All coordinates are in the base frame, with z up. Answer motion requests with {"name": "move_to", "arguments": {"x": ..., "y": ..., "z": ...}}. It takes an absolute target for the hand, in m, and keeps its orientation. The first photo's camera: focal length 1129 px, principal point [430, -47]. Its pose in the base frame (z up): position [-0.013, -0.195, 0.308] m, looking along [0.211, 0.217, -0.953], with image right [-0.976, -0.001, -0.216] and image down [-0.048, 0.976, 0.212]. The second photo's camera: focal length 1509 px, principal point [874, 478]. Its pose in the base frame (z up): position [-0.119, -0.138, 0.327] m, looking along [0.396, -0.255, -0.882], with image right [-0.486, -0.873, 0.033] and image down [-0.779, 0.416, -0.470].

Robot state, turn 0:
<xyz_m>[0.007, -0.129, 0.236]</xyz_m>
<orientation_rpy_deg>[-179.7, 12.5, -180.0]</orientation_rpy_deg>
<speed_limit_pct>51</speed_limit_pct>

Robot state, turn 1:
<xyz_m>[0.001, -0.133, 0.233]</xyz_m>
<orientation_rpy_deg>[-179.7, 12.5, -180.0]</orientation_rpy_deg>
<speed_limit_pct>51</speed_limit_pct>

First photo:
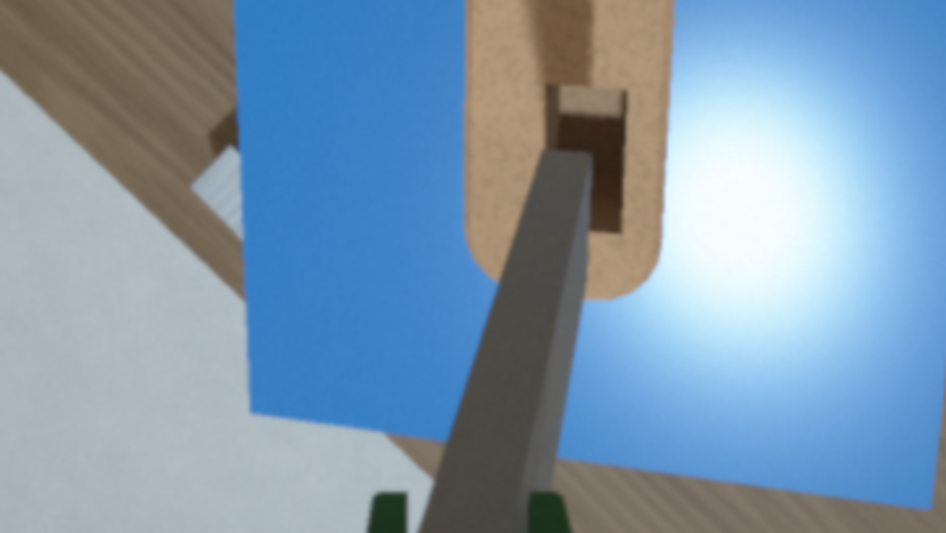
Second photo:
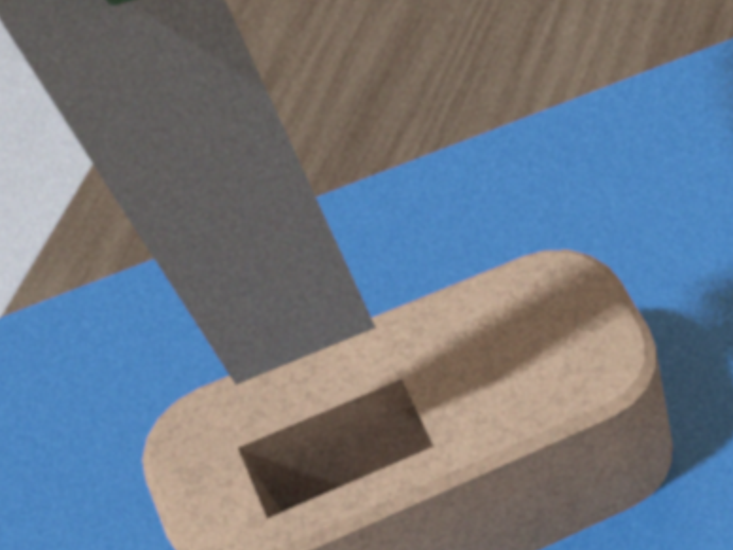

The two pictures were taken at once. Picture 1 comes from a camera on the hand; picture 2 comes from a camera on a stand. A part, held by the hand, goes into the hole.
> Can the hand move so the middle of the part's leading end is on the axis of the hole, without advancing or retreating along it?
{"name": "move_to", "arguments": {"x": 0.001, "y": -0.130, "z": 0.233}}
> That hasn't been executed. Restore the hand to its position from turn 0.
{"name": "move_to", "arguments": {"x": 0.007, "y": -0.129, "z": 0.236}}
